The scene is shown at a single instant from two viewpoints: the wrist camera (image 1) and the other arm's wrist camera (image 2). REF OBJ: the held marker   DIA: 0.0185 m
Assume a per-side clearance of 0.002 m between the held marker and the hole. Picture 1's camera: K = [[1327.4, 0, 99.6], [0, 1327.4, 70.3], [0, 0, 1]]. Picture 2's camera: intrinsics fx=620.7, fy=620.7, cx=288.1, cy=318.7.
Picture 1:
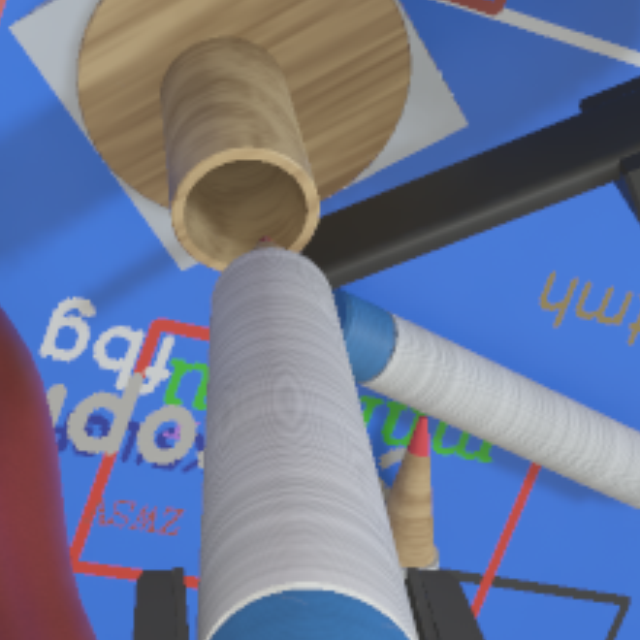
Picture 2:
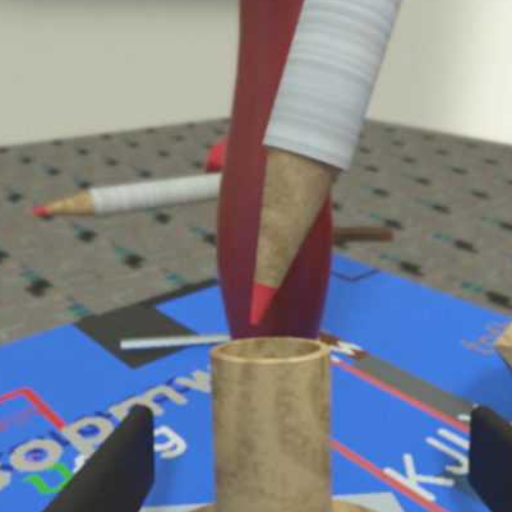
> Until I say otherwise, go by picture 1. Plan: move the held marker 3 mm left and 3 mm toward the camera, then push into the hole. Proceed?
Not yet. Swing the held marker's rear end 18° away from the camera, pivoting on its leading end. Then make that move, and guide it straight in.
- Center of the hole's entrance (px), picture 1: [245, 213]
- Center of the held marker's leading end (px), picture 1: [265, 241]
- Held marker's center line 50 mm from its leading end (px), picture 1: [275, 337]
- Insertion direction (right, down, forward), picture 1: [0.00, -0.44, 0.90]
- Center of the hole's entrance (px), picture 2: [270, 348]
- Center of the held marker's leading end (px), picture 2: [254, 323]
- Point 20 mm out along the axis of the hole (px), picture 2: [268, 258]
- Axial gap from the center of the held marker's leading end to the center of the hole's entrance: 6 mm
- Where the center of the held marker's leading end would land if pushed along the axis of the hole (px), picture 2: [255, 349]
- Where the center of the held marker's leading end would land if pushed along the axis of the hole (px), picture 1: [261, 223]

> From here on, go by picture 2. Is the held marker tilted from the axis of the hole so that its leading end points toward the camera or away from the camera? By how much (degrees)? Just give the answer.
Away, 4°
